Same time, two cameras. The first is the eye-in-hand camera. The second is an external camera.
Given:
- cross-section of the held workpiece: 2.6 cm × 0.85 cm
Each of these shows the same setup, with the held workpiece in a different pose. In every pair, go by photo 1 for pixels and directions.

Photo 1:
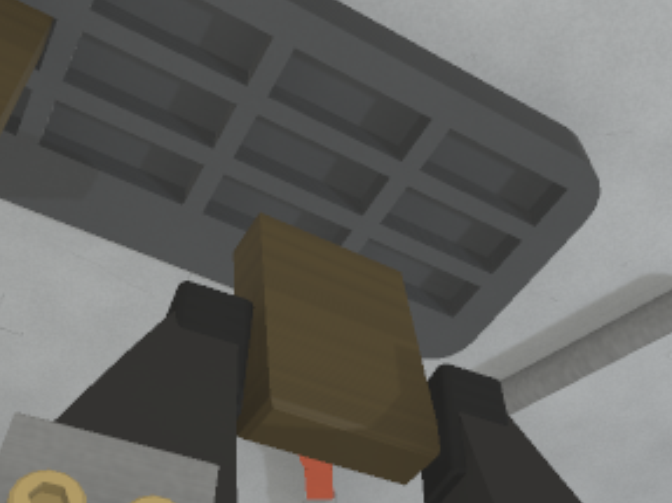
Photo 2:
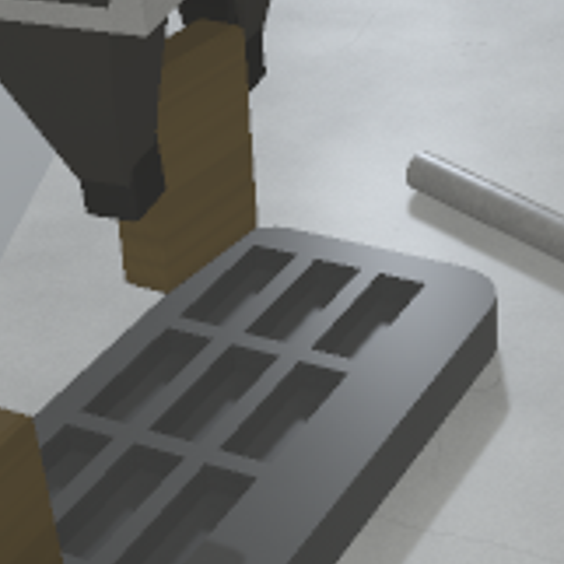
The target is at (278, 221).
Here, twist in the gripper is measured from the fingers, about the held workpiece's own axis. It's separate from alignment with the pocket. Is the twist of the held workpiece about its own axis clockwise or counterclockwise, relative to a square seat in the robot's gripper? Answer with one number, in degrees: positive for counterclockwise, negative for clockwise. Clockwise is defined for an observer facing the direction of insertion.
-9
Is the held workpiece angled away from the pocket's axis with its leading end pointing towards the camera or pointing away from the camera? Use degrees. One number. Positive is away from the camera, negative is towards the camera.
-2
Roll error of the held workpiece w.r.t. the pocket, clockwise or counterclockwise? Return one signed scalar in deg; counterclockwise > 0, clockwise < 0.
-2
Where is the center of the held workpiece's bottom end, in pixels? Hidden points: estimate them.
(318, 258)

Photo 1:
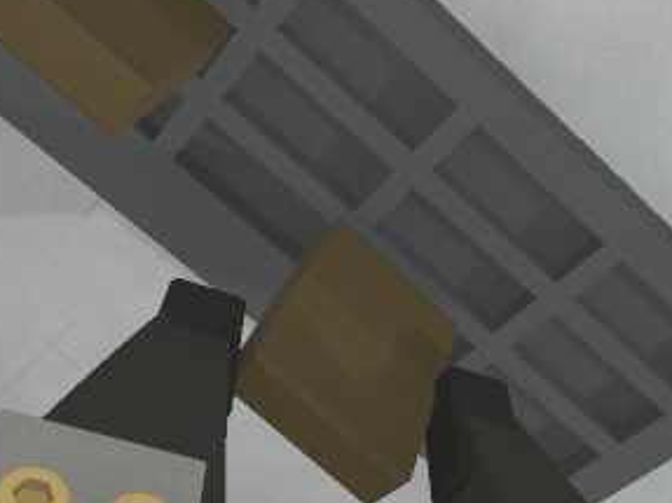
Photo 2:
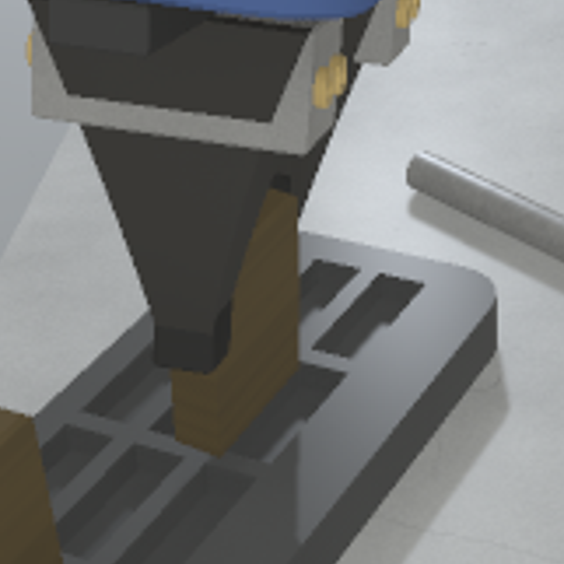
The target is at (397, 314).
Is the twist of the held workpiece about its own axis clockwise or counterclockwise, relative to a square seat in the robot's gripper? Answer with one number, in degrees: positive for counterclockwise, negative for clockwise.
-15
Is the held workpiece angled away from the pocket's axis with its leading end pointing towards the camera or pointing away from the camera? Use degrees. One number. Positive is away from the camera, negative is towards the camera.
-4
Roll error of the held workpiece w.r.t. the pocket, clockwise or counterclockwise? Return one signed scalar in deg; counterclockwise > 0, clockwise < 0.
-1
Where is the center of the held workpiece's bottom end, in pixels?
(383, 284)

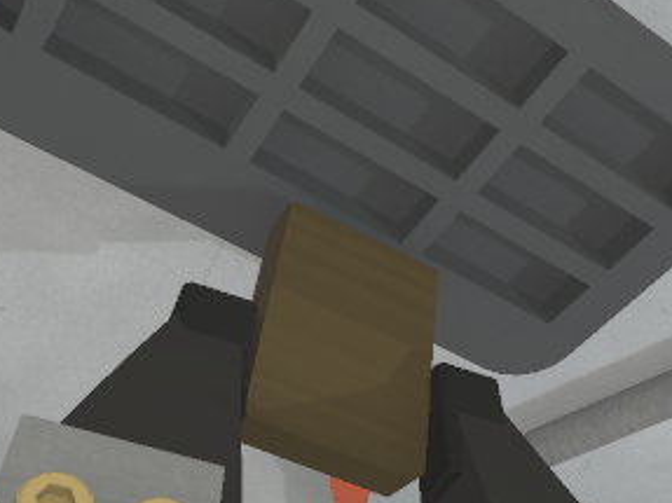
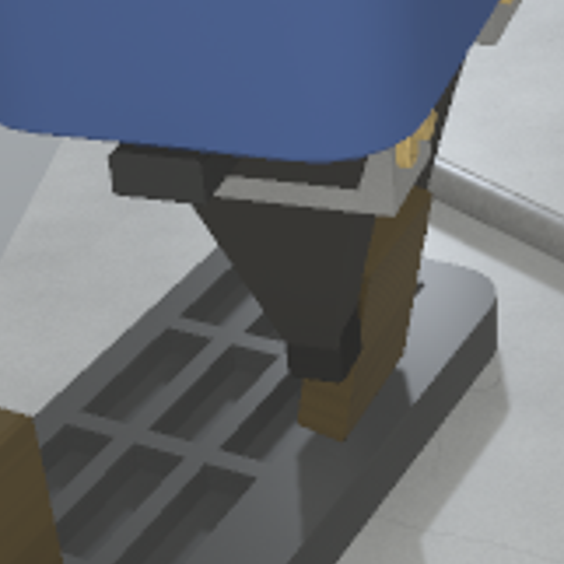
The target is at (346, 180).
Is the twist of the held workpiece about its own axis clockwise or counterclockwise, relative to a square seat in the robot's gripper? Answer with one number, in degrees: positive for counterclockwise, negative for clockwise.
-6
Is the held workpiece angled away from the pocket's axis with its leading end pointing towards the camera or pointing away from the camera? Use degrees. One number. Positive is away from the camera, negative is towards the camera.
-10
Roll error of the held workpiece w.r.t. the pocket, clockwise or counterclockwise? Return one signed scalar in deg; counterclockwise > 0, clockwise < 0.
4
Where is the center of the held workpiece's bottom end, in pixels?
(354, 247)

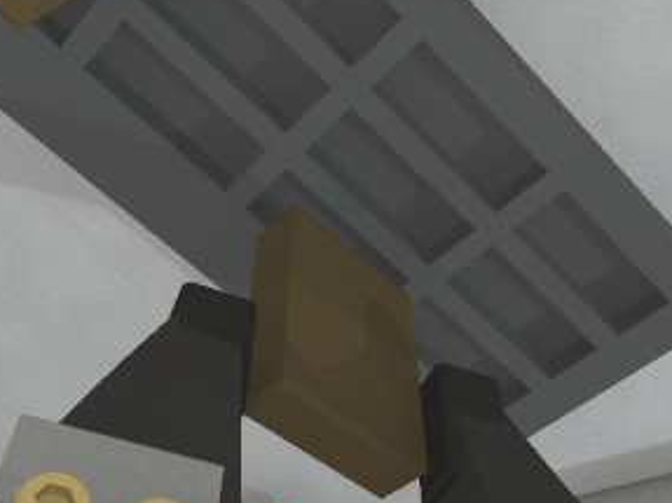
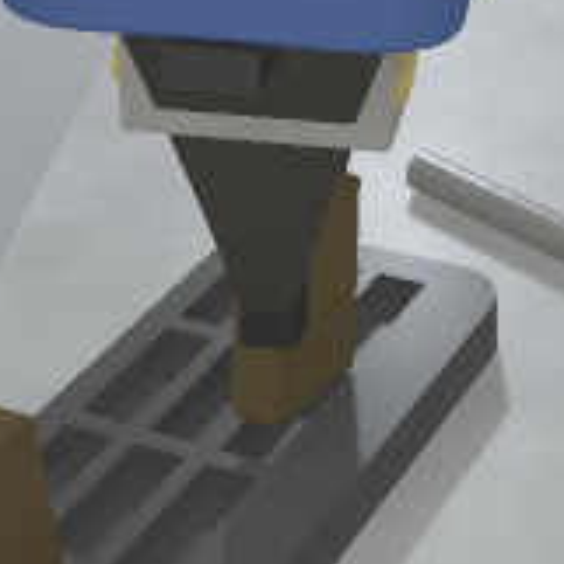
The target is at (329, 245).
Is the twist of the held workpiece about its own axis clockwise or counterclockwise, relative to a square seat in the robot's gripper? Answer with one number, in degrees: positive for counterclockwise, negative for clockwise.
-21
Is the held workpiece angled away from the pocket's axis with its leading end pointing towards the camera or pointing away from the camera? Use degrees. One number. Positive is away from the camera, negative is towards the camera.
-6
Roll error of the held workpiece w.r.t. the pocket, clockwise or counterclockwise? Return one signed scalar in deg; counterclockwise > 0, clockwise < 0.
-1
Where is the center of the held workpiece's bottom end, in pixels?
(336, 264)

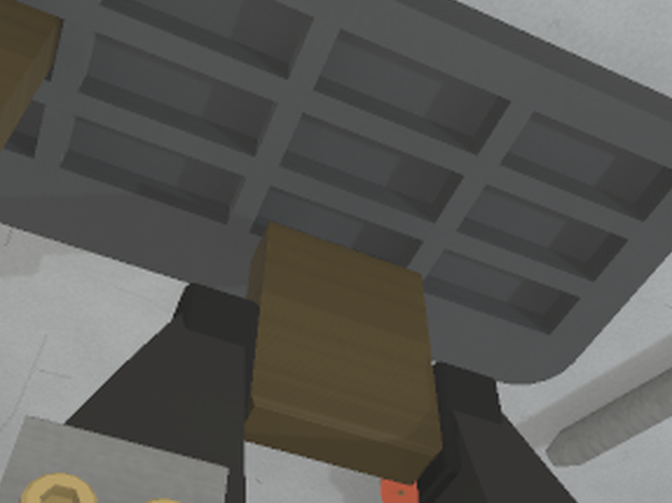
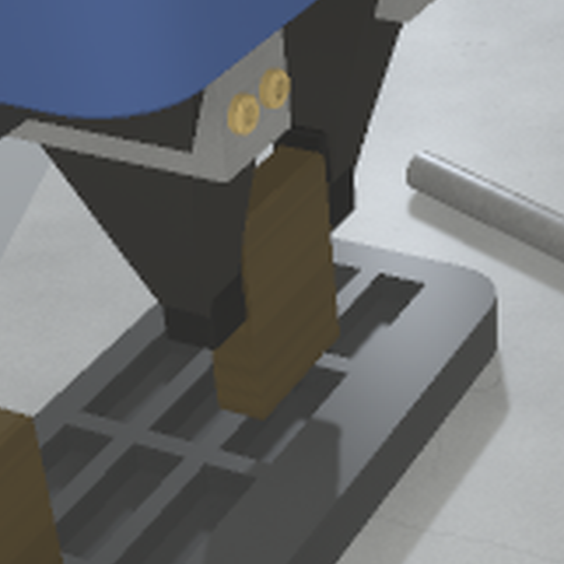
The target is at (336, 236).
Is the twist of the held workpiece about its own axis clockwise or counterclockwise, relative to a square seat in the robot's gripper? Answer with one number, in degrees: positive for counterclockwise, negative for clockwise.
0
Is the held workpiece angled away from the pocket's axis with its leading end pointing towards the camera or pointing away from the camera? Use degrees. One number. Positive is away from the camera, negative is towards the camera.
0
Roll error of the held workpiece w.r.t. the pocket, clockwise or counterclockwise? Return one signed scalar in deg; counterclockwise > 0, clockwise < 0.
0
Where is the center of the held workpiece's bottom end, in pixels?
(336, 264)

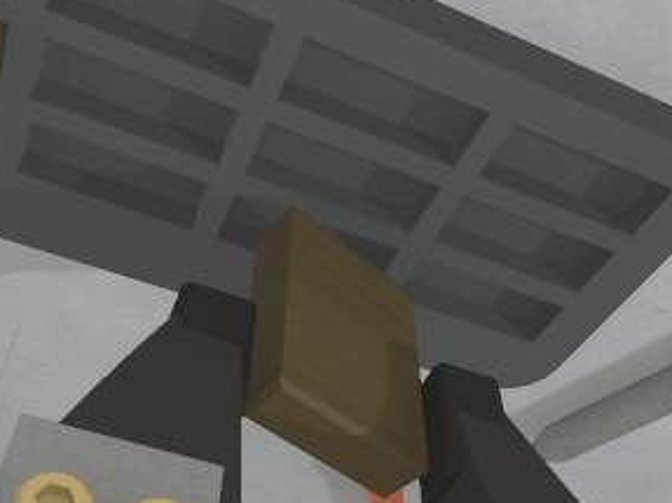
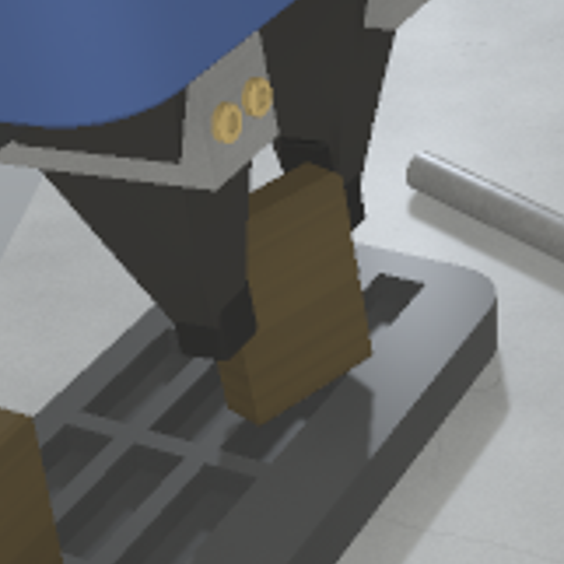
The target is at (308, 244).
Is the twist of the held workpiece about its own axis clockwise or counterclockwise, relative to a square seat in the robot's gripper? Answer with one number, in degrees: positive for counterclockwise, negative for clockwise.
-20
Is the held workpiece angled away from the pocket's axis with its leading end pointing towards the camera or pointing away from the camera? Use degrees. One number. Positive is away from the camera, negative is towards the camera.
5
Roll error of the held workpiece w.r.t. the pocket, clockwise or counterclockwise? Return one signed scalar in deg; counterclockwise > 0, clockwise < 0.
-20
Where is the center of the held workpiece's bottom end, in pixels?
(336, 264)
